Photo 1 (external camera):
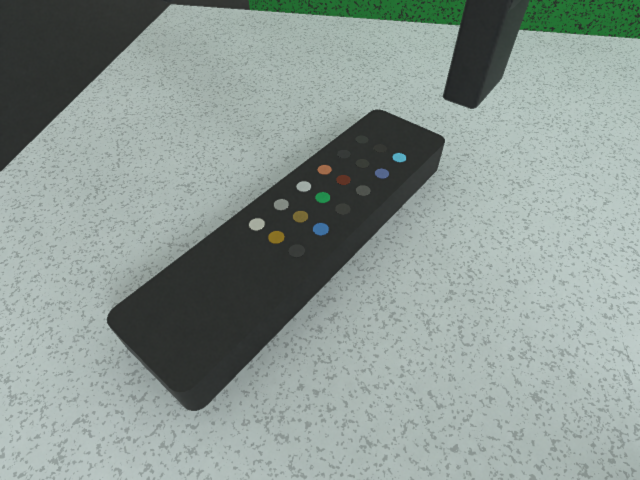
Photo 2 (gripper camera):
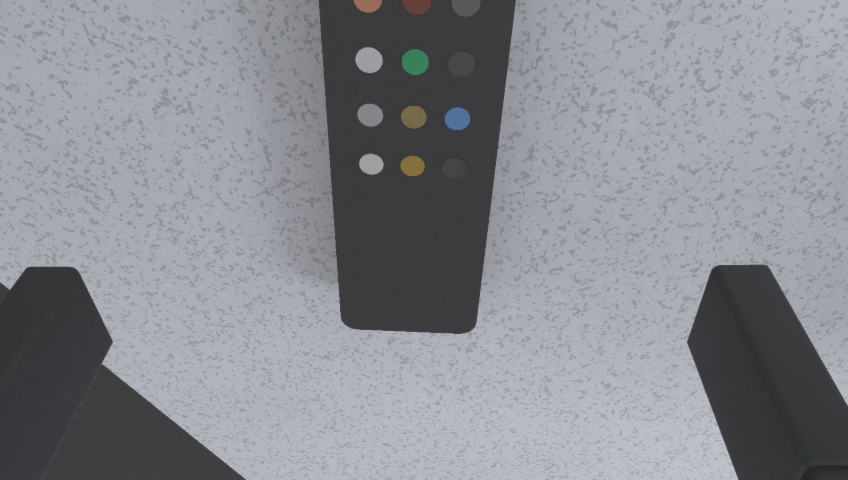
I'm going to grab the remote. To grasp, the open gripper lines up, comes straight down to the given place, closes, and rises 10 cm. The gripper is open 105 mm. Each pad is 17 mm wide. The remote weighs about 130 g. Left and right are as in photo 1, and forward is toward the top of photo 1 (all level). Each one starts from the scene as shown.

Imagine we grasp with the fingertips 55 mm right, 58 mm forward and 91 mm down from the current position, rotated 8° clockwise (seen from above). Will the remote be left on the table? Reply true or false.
false

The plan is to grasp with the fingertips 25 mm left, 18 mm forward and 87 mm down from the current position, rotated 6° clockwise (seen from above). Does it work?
No.

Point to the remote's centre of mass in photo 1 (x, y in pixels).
[306, 225]

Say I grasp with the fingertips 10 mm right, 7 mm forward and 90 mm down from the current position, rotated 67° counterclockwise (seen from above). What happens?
A finger hits the remote on the way in.

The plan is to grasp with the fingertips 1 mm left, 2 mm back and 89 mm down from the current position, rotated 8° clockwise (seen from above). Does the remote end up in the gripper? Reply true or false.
true

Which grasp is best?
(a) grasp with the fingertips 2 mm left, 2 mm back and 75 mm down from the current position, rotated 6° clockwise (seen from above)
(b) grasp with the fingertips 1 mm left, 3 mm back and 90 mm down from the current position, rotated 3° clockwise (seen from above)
(b)

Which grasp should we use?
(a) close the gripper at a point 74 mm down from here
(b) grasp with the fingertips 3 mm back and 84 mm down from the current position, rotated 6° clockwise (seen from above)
(b)

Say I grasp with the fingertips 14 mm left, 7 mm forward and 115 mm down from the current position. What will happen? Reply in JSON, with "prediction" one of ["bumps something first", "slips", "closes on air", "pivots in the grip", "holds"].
{"prediction": "bumps something first"}

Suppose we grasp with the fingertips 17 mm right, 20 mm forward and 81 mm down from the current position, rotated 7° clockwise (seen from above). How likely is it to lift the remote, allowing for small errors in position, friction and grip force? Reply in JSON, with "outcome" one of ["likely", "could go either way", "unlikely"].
{"outcome": "could go either way"}
